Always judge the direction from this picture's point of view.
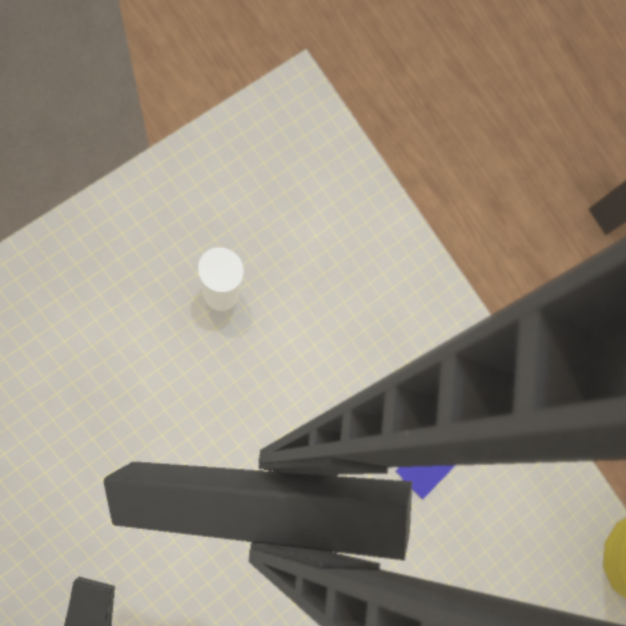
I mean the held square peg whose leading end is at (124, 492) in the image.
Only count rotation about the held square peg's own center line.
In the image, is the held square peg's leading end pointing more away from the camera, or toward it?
away
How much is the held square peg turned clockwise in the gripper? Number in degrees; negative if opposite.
-27
